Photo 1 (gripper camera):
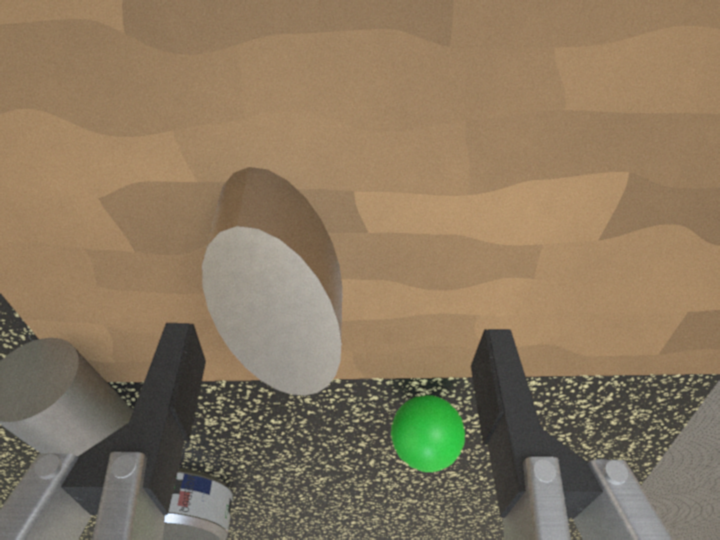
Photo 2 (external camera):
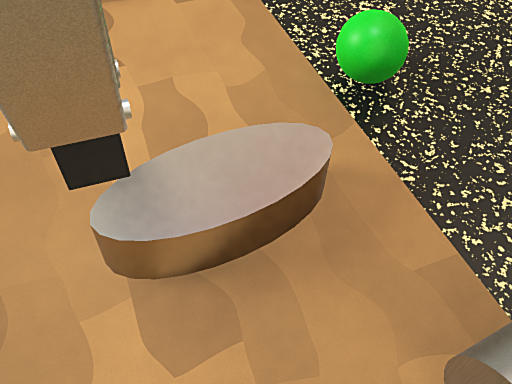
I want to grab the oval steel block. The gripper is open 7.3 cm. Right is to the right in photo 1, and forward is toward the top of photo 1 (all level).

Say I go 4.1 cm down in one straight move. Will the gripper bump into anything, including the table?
Yes
